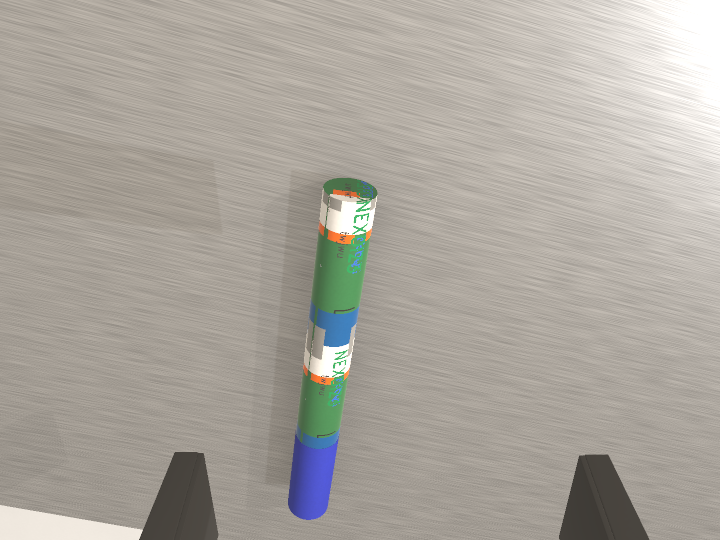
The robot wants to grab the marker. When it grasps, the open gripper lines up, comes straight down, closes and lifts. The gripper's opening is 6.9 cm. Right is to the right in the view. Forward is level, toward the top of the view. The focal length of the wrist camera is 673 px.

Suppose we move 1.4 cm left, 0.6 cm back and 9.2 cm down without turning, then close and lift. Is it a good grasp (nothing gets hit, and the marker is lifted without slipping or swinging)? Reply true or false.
true
